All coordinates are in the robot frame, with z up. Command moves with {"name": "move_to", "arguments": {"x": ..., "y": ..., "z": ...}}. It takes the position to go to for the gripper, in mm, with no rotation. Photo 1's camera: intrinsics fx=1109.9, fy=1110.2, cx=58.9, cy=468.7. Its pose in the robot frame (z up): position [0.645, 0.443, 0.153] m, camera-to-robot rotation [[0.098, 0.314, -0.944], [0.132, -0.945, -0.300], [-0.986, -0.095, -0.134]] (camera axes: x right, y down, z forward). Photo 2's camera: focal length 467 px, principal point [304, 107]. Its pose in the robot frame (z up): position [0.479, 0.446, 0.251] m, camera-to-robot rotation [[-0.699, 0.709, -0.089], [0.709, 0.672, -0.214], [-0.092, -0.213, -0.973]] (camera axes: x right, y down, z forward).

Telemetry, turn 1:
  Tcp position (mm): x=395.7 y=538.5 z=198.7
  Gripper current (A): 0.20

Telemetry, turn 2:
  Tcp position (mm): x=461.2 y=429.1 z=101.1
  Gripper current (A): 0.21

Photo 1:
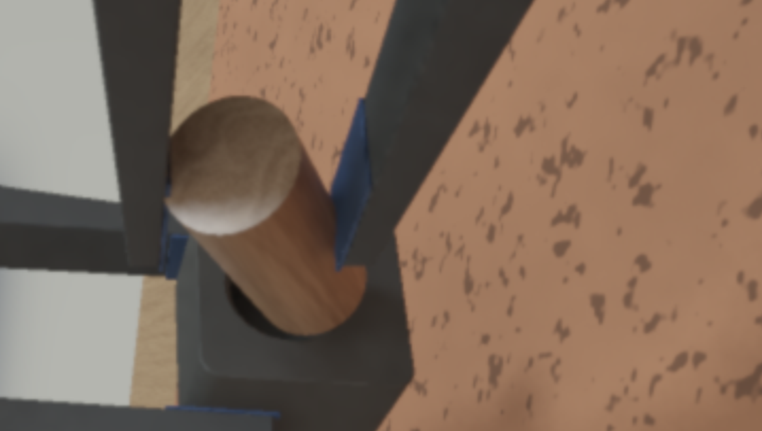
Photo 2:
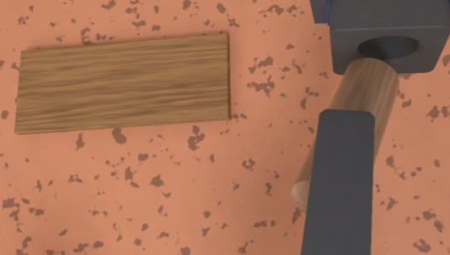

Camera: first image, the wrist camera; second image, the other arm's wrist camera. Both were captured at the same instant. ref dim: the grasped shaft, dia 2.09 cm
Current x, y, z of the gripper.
x=461.2 y=429.1 z=101.1

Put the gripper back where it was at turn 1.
{"name": "move_to", "arguments": {"x": 395.7, "y": 538.5, "z": 198.7}}

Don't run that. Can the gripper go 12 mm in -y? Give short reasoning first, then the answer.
Now at x=461.2 y=429.1 z=101.1
Move by x=0.0 y=-12.0 z=0.0
x: 461.2 + 0.0 = 461.2
y: 429.1 - 12.0 = 417.1
z: 101.1 + 0.0 = 101.1
Final answer: {"name": "move_to", "arguments": {"x": 461.2, "y": 417.1, "z": 101.1}}
